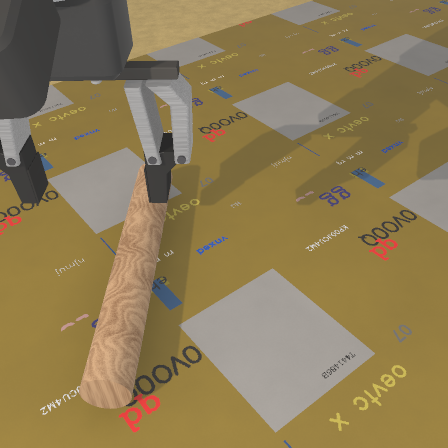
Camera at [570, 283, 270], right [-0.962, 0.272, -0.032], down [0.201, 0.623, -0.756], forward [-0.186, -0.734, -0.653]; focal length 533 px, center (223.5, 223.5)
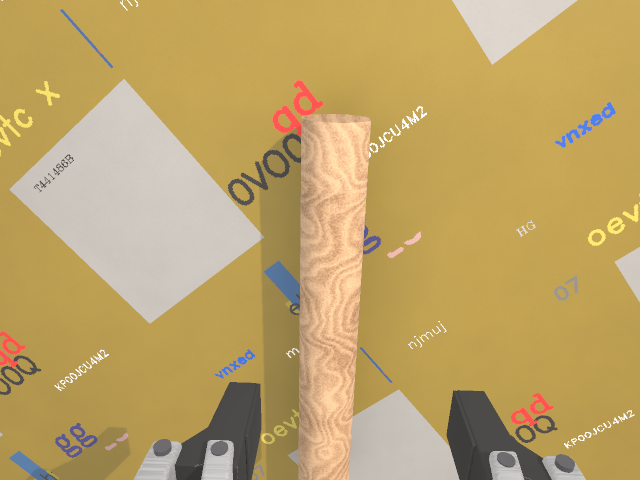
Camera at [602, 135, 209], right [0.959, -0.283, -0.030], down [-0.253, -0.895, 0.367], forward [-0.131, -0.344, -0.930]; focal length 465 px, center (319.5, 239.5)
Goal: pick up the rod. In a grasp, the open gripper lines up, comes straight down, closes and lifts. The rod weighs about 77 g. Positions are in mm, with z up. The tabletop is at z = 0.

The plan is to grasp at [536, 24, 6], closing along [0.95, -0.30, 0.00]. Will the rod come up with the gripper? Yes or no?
No
